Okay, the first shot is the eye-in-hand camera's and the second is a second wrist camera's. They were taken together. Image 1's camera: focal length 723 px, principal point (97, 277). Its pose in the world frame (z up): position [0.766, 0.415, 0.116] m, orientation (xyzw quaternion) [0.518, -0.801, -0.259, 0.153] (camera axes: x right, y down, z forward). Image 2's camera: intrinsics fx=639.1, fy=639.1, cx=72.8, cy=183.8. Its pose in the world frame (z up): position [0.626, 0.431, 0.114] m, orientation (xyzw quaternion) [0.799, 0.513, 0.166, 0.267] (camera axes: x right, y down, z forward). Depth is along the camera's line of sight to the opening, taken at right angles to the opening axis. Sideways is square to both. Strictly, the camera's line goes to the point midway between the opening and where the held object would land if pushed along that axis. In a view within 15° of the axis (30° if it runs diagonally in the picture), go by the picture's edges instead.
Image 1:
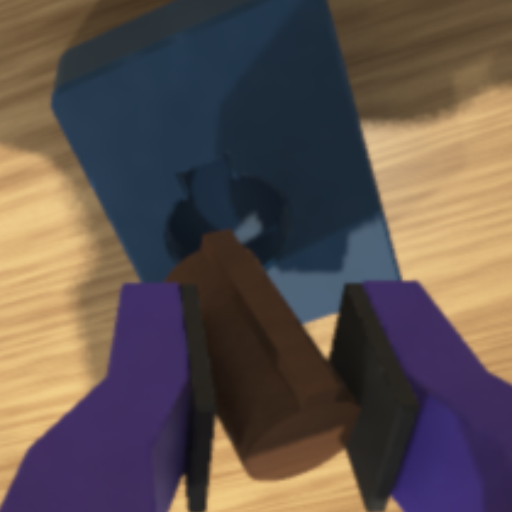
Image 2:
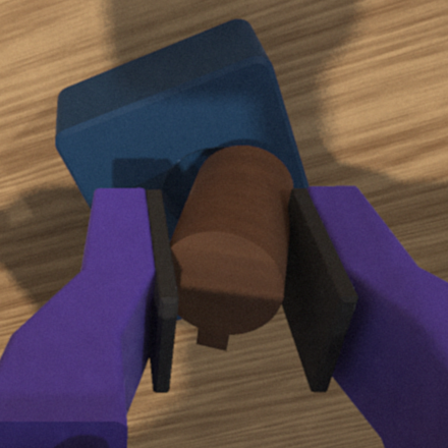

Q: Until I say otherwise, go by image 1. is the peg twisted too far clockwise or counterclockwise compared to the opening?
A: clockwise

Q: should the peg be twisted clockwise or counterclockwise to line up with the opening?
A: counterclockwise

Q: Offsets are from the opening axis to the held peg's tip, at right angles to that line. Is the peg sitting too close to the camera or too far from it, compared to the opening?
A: Too far

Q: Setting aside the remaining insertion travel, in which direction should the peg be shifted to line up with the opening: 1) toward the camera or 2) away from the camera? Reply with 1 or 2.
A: 1

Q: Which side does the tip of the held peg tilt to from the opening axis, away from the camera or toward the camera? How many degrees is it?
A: 14° toward

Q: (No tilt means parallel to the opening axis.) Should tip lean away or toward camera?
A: away

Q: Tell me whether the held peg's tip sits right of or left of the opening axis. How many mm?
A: 5 mm left

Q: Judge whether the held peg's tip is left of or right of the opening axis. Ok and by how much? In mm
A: 5 mm left
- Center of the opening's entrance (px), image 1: (229, 231)
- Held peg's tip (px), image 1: (208, 285)
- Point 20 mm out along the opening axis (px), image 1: (247, 307)
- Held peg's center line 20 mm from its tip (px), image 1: (268, 383)
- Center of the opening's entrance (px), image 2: (213, 192)
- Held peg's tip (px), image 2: (243, 189)
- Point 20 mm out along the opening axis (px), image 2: (233, 265)
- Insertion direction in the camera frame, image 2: [0.01, -0.60, 0.80]
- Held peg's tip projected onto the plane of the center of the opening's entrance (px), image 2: (236, 167)
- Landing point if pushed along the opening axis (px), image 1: (204, 261)

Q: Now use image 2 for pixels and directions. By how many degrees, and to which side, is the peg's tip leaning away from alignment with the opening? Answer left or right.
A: 14 degrees, right

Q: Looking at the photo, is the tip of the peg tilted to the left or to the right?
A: To the right.
